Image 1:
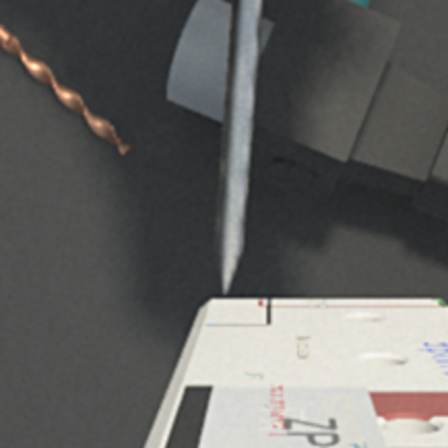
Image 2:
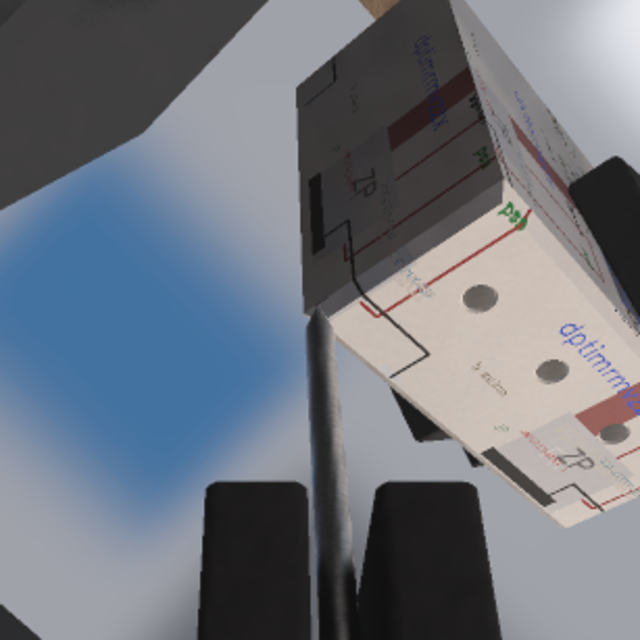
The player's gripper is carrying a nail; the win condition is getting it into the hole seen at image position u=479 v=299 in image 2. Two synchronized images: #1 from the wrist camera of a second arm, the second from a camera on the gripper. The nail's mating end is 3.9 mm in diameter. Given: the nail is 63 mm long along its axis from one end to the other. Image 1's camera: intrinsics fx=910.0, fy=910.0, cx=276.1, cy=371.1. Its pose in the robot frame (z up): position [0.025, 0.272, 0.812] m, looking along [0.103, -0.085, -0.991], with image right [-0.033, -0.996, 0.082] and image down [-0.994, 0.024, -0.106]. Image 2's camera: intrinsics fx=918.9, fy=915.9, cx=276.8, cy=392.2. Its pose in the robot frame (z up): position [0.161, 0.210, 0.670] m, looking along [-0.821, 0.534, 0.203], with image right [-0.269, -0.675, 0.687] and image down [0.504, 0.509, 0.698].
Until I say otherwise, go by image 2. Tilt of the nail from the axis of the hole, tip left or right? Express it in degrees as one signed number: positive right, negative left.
-2
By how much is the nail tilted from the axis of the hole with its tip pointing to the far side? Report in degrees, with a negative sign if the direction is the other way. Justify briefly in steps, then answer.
If it were straight, the nail would be seen about 41° from end-on
It's seen about 34° from end-on
Its rear end leans 41 - 34 = 7° to the near side, so its tip points to the far side
Final answer: +7
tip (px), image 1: (224, 293)
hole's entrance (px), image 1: (364, 317)
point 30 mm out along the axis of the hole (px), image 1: (371, 51)
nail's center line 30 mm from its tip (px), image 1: (242, 61)
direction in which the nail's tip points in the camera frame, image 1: [-0.09, 0.98, 0.18]
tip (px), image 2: (317, 307)
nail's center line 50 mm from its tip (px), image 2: (337, 595)
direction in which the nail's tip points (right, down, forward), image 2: [0.00, -0.63, 0.77]
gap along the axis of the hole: 0.2 mm
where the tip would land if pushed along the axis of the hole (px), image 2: (317, 306)
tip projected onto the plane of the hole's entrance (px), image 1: (224, 295)
